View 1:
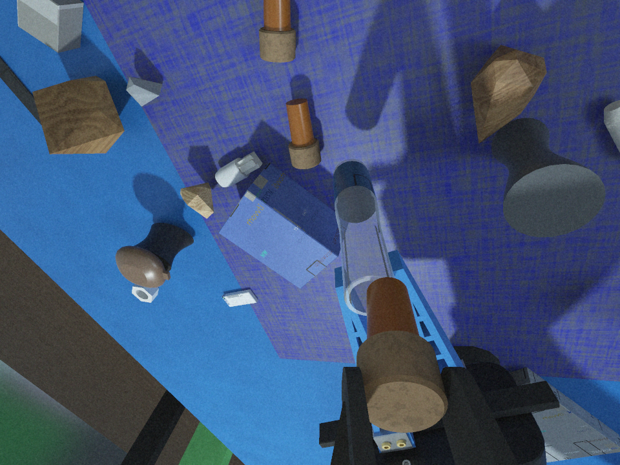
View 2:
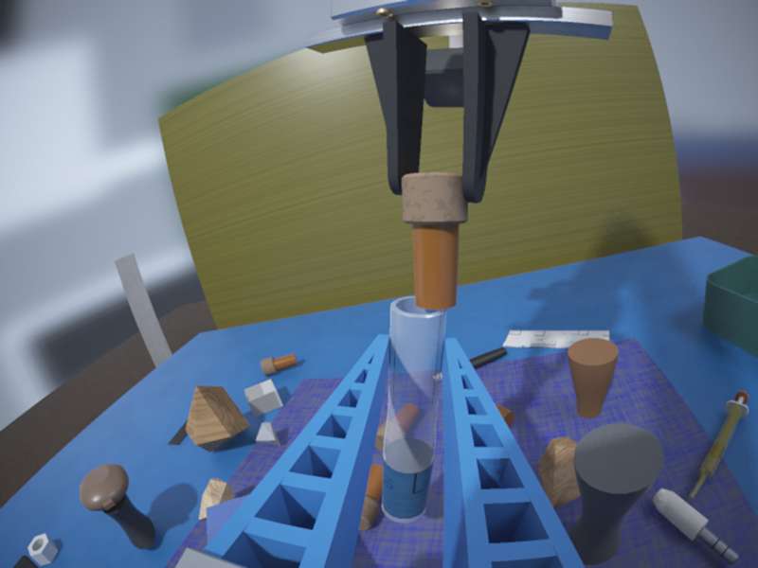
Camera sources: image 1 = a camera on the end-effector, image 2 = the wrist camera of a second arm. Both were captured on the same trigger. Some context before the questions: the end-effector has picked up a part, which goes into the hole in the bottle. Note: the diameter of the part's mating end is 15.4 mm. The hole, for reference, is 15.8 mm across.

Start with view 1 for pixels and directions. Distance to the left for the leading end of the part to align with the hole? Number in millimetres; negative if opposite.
+5.7
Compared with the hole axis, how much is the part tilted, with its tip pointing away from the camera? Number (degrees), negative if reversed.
+4
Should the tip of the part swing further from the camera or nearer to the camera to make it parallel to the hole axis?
nearer
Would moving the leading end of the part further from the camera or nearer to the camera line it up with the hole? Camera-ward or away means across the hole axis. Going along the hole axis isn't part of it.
further
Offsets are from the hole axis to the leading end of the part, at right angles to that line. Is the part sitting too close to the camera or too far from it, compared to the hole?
Too close
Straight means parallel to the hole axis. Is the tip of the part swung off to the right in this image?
Yes.
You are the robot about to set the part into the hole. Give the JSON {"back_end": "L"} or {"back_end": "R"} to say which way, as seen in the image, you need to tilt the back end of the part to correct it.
{"back_end": "R"}
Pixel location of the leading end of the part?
(387, 293)
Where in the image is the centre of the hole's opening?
(371, 297)
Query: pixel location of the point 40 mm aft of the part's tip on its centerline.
(400, 395)
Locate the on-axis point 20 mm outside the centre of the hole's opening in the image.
(378, 342)
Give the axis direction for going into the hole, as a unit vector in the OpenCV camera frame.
[0.04, -0.53, 0.84]
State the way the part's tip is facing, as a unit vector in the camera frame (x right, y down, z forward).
[0.11, -0.49, 0.87]
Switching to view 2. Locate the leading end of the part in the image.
(435, 303)
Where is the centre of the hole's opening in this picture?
(418, 305)
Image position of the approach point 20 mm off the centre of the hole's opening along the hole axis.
(421, 248)
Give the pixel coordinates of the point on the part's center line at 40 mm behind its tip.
(434, 185)
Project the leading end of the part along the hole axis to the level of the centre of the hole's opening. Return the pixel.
(435, 305)
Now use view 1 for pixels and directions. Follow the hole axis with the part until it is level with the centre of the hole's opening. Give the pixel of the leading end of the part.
(386, 291)
